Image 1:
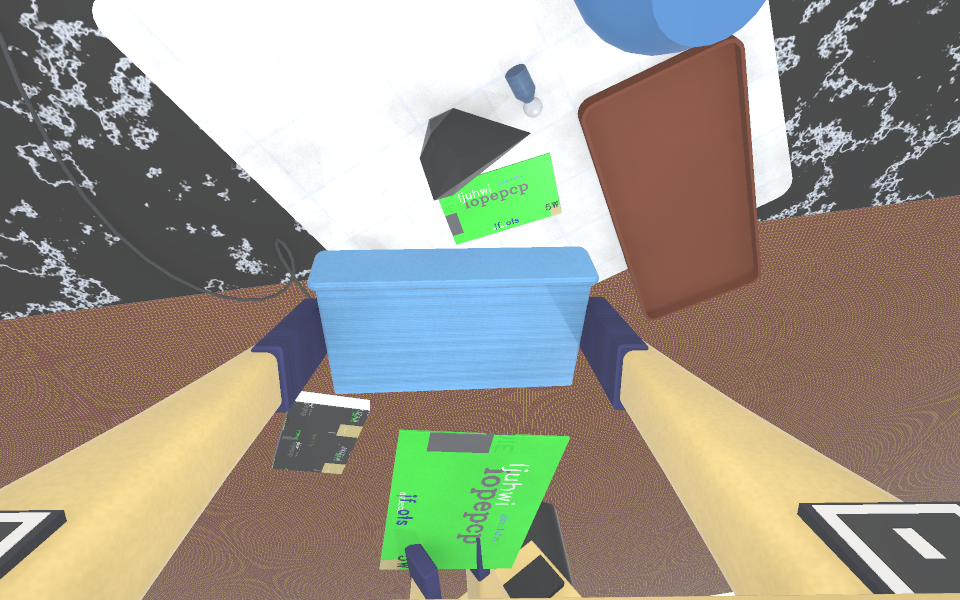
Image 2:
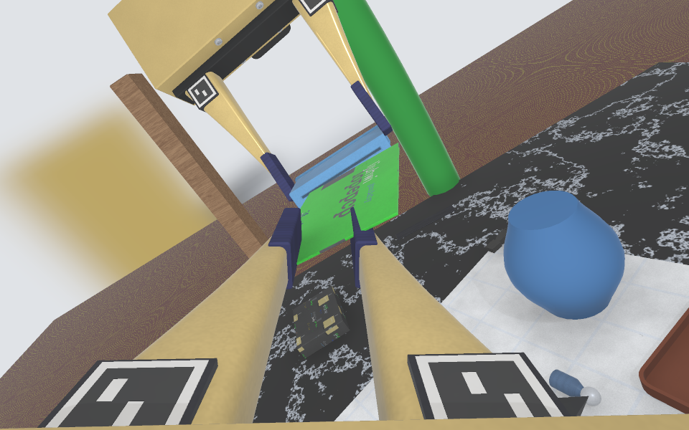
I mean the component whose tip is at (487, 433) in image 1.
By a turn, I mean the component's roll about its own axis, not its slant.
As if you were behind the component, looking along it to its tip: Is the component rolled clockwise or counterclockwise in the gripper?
counterclockwise
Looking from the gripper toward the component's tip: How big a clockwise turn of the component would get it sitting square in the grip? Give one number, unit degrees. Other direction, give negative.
32.3
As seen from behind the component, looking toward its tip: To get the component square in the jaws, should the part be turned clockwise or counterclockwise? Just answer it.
clockwise
